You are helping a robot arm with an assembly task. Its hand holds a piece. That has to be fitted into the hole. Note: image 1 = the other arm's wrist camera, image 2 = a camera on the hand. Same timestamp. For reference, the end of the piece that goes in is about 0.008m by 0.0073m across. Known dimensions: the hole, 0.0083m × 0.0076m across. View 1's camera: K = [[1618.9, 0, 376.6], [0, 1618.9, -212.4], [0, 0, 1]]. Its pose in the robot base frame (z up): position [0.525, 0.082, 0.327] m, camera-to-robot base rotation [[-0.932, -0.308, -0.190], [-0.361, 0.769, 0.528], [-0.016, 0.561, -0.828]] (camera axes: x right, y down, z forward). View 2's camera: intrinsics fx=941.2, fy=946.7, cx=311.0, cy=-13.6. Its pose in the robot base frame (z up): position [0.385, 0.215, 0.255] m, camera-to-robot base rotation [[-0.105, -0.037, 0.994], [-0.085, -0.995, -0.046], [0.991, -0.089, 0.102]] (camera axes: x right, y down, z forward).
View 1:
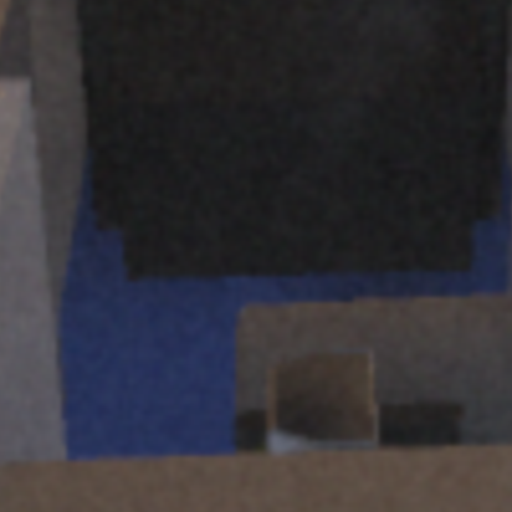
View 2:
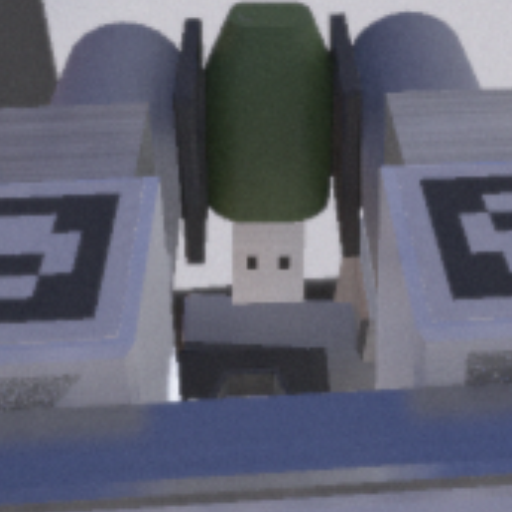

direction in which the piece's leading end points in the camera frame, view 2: [-0.03, 0.94, 0.35]
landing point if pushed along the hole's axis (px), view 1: (321, 202)
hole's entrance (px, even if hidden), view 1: (300, 176)
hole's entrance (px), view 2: (250, 397)
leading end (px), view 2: (266, 283)

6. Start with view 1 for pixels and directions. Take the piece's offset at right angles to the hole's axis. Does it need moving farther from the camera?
Yes.
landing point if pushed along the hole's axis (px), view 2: (269, 405)
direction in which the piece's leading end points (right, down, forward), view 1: [0.05, -0.87, -0.50]
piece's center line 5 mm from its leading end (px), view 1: (320, 443)
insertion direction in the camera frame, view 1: [0.01, -0.85, -0.52]
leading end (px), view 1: (322, 395)
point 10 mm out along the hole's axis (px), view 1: (302, 283)
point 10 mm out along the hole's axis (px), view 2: (249, 335)
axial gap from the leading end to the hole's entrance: 18.8 mm
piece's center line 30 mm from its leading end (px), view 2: (270, 48)

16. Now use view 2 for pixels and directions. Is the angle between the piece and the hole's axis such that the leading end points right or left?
left

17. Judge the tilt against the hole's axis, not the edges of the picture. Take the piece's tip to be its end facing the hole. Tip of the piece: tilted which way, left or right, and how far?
2° to the left
